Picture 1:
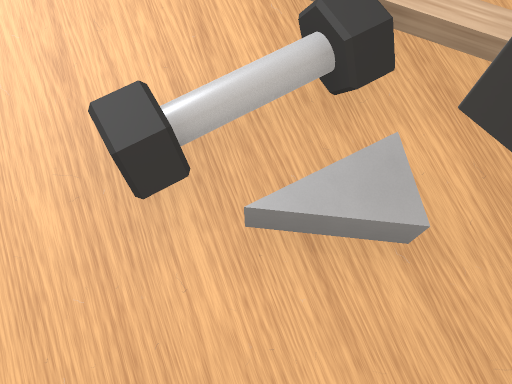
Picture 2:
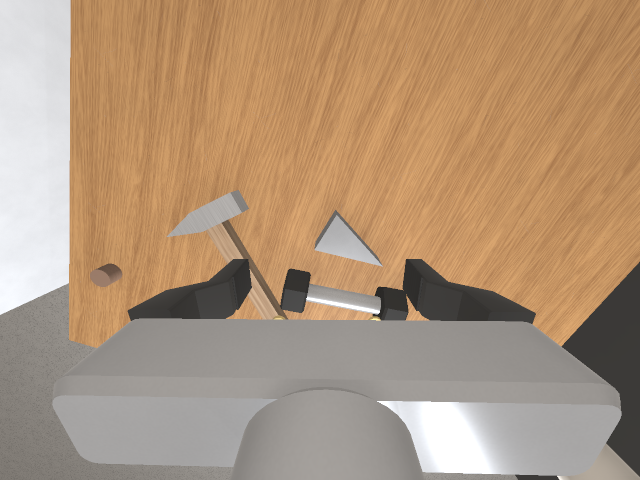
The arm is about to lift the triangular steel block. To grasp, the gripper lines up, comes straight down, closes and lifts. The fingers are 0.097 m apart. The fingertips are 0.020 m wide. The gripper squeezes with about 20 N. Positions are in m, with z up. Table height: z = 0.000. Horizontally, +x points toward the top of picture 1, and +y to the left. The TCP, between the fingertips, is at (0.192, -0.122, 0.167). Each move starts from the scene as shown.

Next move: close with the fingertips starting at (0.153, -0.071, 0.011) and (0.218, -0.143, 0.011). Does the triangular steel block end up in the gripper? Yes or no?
No

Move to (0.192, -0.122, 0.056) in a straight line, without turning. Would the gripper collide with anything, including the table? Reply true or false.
false

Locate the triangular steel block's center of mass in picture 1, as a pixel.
(351, 198)

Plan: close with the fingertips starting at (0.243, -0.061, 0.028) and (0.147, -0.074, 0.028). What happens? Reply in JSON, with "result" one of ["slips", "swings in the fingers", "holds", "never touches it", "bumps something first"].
{"result": "holds"}

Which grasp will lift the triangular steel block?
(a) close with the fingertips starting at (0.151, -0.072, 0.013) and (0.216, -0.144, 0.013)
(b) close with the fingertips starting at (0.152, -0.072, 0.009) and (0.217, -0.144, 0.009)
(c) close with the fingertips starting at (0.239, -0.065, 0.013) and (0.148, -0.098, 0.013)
(c)

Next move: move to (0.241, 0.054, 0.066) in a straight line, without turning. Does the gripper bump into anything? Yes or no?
No
